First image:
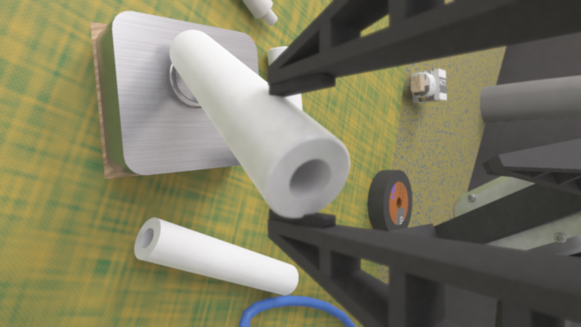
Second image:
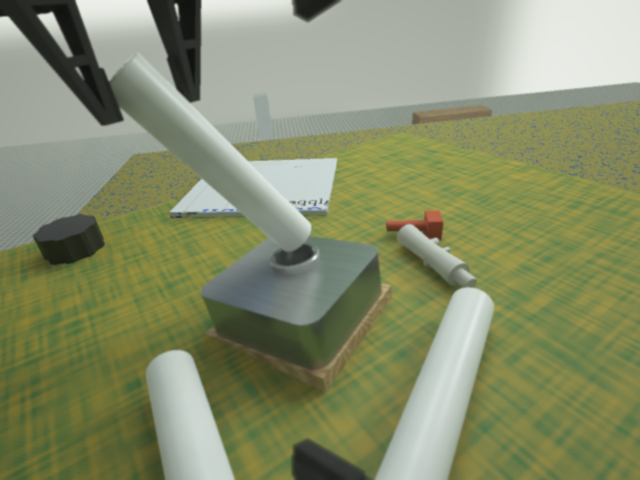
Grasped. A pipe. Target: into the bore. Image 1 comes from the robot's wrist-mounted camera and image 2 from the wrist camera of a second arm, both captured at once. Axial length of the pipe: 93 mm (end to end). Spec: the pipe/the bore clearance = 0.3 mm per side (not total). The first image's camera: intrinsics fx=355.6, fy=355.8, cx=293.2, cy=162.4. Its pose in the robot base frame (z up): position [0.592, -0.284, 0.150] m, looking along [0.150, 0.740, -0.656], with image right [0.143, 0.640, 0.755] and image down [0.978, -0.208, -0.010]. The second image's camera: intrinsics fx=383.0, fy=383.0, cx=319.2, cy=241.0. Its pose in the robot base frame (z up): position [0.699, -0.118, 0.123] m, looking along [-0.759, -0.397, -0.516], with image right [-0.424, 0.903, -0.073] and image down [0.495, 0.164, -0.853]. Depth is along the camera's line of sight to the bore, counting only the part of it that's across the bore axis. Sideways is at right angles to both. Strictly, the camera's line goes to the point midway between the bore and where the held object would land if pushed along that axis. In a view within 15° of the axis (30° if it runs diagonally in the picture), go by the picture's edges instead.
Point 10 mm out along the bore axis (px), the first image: (210, 74)
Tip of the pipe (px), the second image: (296, 235)
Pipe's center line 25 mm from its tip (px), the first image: (210, 72)
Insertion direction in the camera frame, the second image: [0.17, 0.87, 0.46]
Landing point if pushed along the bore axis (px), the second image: (298, 244)
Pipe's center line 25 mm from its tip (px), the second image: (260, 202)
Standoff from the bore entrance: 5 mm
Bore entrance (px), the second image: (293, 254)
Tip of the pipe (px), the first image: (193, 54)
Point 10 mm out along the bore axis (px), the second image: (289, 234)
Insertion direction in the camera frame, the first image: [-0.67, 0.00, 0.74]
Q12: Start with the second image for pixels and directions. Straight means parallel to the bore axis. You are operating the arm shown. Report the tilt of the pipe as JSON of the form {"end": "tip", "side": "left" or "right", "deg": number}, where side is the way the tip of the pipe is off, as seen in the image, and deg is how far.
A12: {"end": "tip", "side": "right", "deg": 28.4}
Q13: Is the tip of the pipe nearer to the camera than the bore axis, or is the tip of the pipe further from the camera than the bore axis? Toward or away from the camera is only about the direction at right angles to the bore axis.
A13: Further
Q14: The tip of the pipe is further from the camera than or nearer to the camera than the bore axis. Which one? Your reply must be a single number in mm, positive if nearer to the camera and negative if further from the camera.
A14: -8
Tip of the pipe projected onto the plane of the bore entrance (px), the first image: (187, 56)
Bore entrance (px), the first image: (197, 78)
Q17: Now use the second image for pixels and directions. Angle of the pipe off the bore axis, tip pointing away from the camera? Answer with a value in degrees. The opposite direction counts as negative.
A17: 12.3
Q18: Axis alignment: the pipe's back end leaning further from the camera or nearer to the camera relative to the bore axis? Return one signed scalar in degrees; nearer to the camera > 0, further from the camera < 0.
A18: 12.3
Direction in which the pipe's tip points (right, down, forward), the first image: [-0.44, -0.47, 0.76]
